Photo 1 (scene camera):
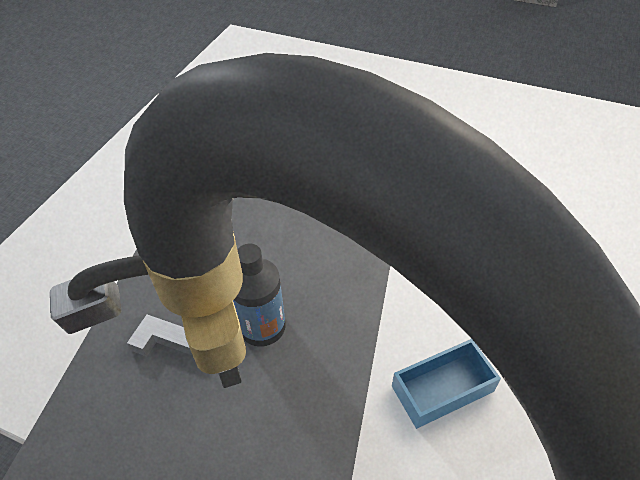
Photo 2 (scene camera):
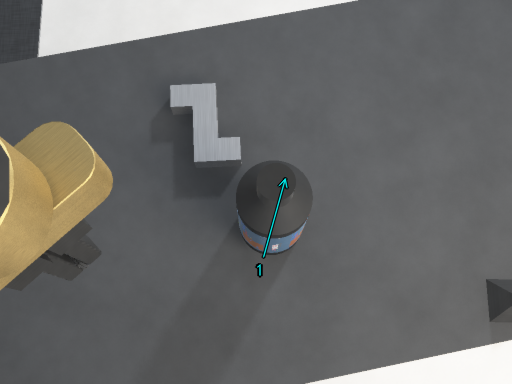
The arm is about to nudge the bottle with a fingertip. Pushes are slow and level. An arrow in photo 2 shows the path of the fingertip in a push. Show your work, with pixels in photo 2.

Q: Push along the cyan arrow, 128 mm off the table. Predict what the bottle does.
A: Center of mass: (272, 209)
Path: (263, 257) to (285, 179)
The push is 128 mm up, and the edge of the base is 30 mm past the center of mass.
Tipping takes table friction over about 0.2, and most tables have more.
Answer: It starts to tip over.
